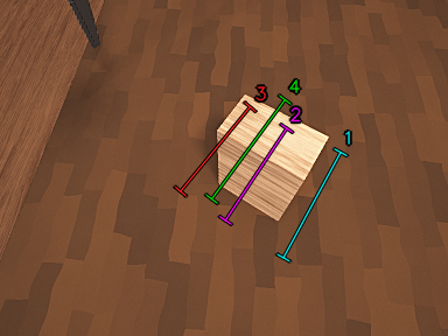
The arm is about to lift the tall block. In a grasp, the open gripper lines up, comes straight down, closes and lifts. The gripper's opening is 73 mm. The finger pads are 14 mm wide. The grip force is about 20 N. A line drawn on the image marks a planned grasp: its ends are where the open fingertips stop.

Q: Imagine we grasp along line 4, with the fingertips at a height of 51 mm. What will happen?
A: It's held firmly, and lifts cleanly.
